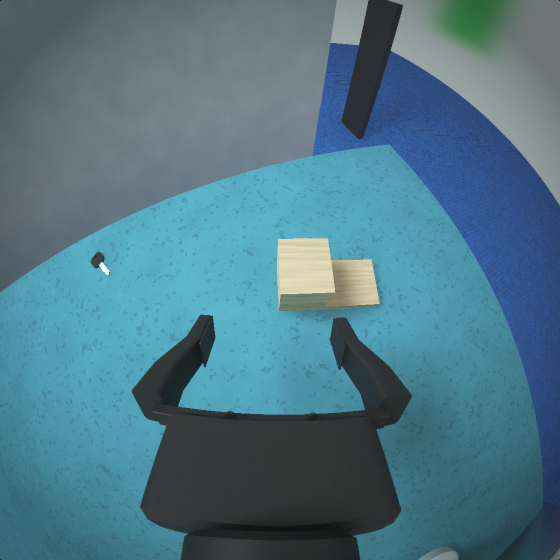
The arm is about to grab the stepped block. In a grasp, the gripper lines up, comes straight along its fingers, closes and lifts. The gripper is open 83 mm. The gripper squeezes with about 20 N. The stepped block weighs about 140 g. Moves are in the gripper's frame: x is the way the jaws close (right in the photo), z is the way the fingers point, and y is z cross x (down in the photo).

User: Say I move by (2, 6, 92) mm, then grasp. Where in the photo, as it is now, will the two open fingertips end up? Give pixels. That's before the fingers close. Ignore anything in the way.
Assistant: (235, 282) and (314, 284)

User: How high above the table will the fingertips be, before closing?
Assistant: 34 mm

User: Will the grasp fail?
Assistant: Yes.
